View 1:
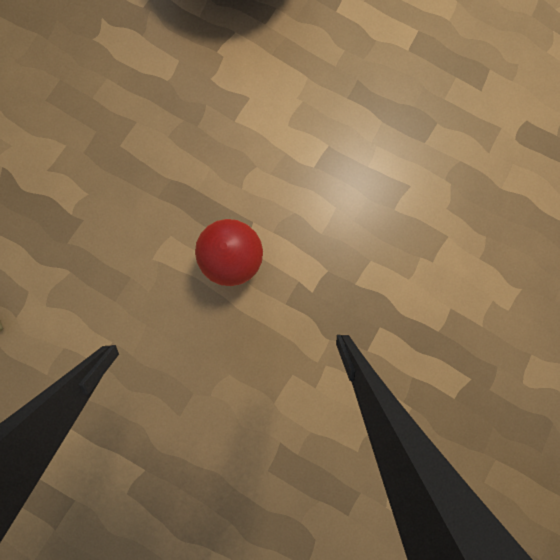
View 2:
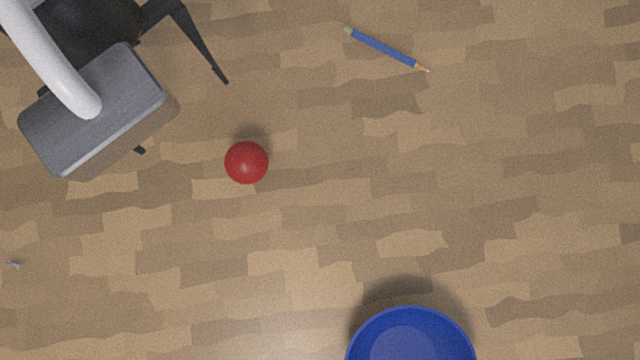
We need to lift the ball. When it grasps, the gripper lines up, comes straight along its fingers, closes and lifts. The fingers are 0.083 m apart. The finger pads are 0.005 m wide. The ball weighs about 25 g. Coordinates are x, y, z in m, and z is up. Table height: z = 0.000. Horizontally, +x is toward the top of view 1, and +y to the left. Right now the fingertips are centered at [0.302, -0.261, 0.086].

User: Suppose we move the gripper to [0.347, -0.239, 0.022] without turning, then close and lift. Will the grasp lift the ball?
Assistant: Yes.

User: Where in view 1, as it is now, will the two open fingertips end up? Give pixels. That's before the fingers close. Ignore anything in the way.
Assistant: [147, 258] and [276, 254]

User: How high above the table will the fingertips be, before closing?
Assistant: 0.022 m

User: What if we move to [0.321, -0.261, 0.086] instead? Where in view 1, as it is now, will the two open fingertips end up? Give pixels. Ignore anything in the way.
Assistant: [120, 298] and [335, 289]

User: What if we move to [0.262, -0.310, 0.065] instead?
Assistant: [253, 429] and [434, 419]

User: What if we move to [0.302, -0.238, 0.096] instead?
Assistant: [31, 354] and [277, 343]

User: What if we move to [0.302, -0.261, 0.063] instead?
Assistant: [147, 340] and [324, 332]

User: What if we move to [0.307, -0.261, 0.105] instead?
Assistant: [81, 343] and [350, 331]
